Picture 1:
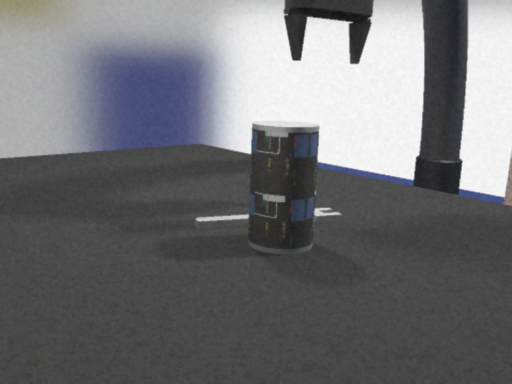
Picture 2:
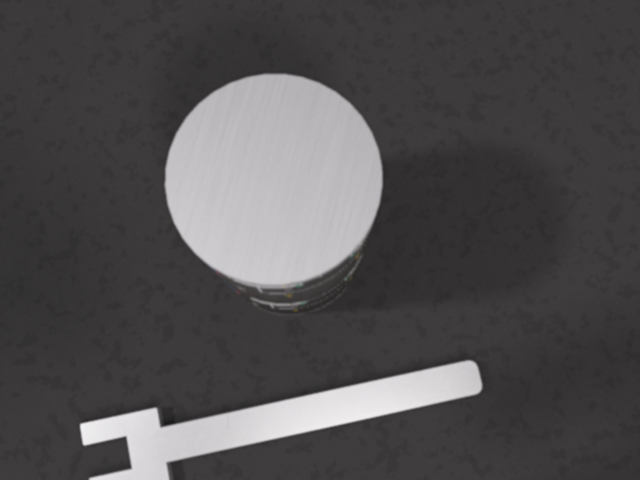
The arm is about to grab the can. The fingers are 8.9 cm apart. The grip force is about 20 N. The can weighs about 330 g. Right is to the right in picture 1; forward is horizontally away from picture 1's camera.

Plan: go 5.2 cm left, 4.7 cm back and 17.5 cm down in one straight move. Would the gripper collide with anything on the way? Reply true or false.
true
